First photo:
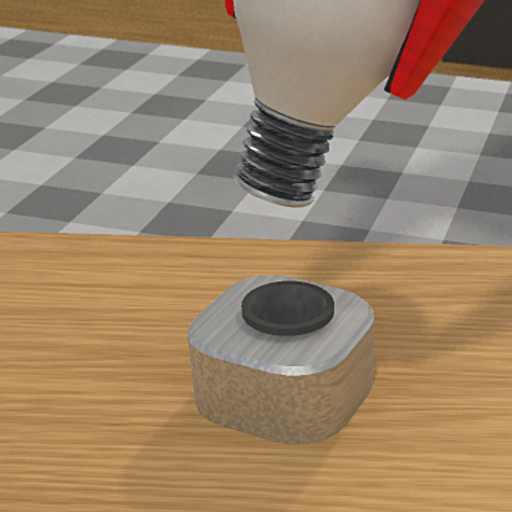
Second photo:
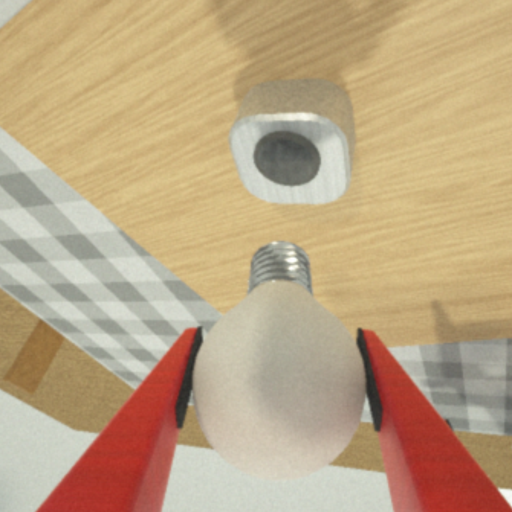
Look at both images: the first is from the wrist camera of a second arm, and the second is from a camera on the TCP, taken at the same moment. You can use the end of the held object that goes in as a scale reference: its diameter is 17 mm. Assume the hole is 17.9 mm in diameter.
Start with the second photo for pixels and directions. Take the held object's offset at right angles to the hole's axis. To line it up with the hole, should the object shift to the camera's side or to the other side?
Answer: the camera's side

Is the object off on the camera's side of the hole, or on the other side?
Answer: the other side

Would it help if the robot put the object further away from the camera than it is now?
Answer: No

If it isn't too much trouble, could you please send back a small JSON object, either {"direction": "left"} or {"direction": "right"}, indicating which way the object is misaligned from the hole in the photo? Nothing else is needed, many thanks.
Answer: {"direction": "right"}

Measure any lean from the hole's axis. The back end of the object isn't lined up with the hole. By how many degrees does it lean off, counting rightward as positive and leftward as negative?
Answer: +8°

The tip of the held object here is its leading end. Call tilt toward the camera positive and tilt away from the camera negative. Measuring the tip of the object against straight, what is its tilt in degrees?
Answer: -18°
